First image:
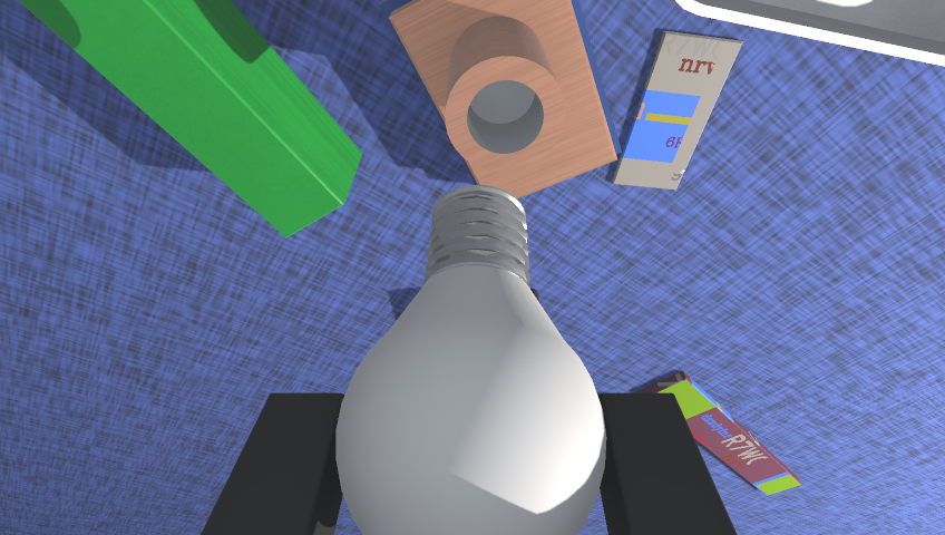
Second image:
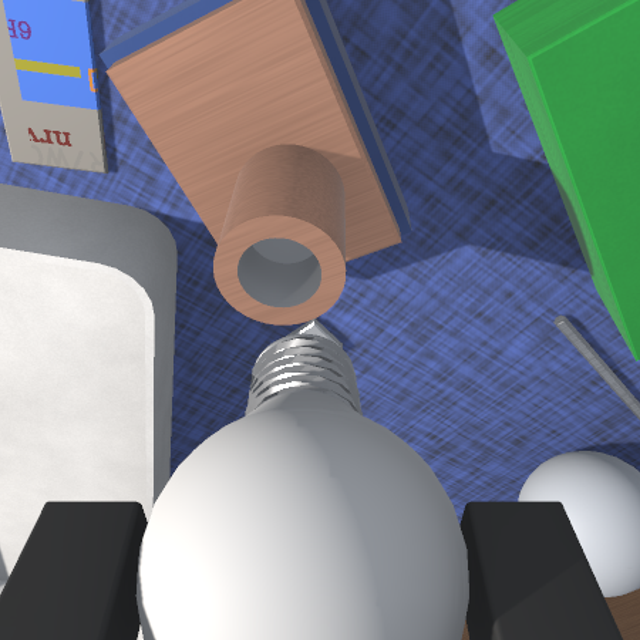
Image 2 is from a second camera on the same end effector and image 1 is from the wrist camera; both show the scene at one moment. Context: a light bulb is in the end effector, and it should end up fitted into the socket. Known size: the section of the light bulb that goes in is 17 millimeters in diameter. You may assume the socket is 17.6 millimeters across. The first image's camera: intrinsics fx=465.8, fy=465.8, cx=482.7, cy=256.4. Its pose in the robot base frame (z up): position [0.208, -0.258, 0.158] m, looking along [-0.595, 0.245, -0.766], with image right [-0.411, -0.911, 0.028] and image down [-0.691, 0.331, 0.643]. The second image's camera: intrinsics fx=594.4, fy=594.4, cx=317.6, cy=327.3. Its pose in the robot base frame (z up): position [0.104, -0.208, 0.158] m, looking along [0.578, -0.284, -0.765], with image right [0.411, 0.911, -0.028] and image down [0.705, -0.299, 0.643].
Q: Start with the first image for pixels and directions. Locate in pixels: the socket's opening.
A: (505, 118)
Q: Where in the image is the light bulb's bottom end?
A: (479, 216)
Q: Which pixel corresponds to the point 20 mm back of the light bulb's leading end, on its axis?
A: (476, 314)
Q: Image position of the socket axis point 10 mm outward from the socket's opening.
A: (508, 138)
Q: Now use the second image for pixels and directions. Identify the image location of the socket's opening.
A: (279, 274)
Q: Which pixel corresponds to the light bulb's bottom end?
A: (303, 377)
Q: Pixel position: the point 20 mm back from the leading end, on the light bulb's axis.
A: (303, 458)
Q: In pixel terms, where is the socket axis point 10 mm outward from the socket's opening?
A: (275, 303)
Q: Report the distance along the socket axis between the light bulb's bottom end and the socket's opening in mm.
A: 33.5 mm
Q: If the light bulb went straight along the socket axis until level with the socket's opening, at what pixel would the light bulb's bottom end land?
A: (311, 260)
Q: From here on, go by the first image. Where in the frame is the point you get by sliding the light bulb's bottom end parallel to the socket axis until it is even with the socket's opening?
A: (476, 133)
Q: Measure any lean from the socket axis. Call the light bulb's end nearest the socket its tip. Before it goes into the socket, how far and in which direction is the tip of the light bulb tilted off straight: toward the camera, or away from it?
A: 12° toward the camera
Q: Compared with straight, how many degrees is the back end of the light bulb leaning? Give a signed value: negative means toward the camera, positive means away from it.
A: +12°
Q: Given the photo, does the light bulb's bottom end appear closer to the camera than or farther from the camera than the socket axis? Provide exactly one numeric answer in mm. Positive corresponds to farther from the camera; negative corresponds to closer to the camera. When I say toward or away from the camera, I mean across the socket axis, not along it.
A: 2.7
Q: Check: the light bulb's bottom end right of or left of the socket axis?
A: Left
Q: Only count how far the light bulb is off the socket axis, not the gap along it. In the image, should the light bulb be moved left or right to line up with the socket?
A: Right
